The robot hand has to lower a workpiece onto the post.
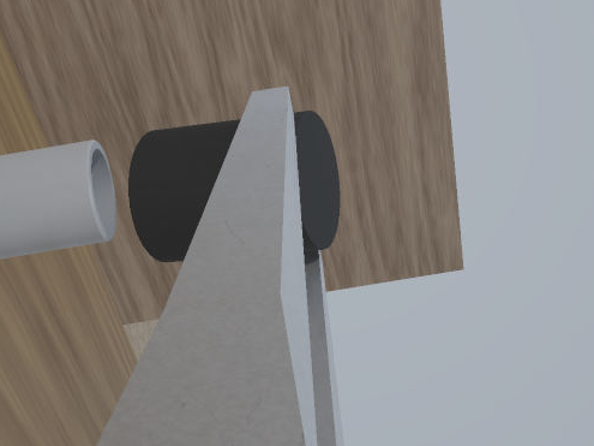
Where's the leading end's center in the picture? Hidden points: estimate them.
[159, 196]
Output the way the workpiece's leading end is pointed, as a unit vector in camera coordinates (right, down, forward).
[-0.94, 0.12, 0.33]
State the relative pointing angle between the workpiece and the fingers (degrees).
76
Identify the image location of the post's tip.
[103, 190]
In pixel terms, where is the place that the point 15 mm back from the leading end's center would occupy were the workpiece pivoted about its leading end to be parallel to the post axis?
[264, 178]
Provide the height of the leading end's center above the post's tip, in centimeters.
0.7
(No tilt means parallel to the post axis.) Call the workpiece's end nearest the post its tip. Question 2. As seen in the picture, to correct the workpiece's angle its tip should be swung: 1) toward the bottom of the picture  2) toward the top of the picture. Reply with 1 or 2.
1
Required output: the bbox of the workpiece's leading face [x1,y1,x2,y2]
[127, 130, 188, 262]
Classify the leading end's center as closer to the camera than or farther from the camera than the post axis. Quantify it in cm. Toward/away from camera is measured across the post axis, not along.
0.4 cm farther
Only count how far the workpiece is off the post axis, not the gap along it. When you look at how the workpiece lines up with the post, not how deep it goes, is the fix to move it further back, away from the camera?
No
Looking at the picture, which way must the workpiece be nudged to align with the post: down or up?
Up
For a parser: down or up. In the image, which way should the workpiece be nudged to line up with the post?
up
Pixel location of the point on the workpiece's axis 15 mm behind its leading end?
[258, 185]
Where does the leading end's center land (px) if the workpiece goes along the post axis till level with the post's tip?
[112, 203]
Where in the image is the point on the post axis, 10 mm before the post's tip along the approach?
[174, 178]
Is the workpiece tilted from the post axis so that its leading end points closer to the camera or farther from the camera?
Farther
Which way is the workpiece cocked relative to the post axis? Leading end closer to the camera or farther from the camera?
Farther
